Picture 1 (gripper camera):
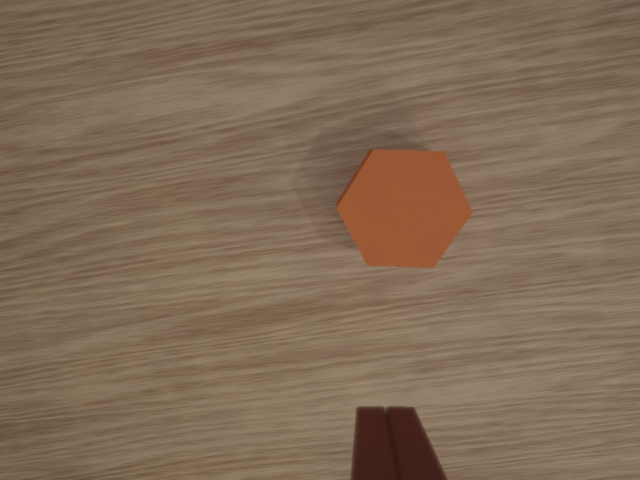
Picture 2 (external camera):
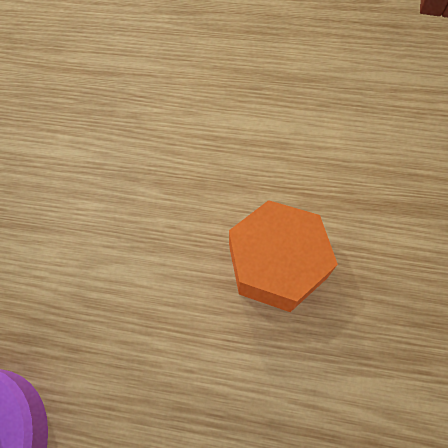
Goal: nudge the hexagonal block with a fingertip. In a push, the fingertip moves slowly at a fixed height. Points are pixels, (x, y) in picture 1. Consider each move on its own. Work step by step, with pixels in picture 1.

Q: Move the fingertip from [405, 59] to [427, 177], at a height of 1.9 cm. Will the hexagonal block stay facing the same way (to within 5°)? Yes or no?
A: Center of mass: [400, 207]
Looking along the push, its line passes 1.7 cm left of the center of mass.
Pushing on the left turns it clockwise.
Answer: No

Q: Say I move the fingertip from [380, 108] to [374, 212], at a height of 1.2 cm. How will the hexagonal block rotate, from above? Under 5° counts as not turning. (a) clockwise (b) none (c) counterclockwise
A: Center of mass: [400, 207]
Looking along the push, its line passes 1.4 cm right of the center of mass.
Pushing on the right turns it counterclockwise.
Answer: c

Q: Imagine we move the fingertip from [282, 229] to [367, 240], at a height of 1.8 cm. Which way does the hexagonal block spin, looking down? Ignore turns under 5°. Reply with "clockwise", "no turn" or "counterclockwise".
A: Center of mass: [400, 207]
Looking along the push, its line passes 2.1 cm right of the center of mass.
Pushing on the right turns it counterclockwise.
Answer: counterclockwise

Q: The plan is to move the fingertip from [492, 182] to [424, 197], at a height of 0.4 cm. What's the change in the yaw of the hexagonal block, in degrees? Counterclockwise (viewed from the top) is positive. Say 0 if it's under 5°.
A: Center of mass: [400, 207]
Looking along the push, its line passes 0.1 cm right of the center of mass.
That leaves almost no lever to turn it.
Answer: 0

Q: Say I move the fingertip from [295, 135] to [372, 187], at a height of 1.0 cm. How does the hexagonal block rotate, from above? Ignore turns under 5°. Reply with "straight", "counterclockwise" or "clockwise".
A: Center of mass: [400, 207]
The line of the push goes through the center of mass.
That leaves almost no lever to turn it.
Answer: straight

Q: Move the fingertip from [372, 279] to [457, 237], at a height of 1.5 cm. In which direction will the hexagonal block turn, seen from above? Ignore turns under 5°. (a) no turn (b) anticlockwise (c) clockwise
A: Center of mass: [400, 207]
Looking along the push, its line passes 3.1 cm right of the center of mass.
Pushing on the right turns it counterclockwise.
Answer: b

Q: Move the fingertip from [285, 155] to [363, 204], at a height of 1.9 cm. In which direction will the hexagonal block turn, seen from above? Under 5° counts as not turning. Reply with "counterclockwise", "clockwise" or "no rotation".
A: Center of mass: [400, 207]
Looking along the push, its line passes 1.0 cm right of the center of mass.
Pushing on the right turns it counterclockwise.
Answer: counterclockwise

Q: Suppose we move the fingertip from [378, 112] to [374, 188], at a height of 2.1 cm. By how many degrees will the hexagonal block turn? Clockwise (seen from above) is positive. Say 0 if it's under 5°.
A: Center of mass: [400, 207]
Looking along the push, its line passes 1.6 cm right of the center of mass.
Pushing on the right turns it counterclockwise.
Answer: -16
